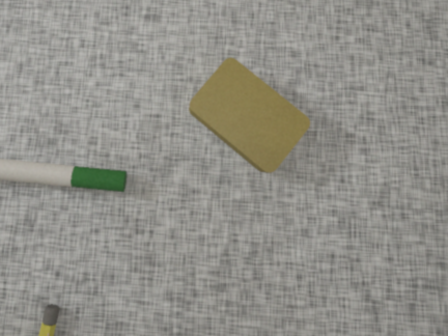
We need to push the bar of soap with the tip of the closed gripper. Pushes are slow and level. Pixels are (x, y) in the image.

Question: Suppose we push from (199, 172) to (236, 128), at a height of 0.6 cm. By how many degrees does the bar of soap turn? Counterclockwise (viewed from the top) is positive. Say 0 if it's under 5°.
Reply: 0
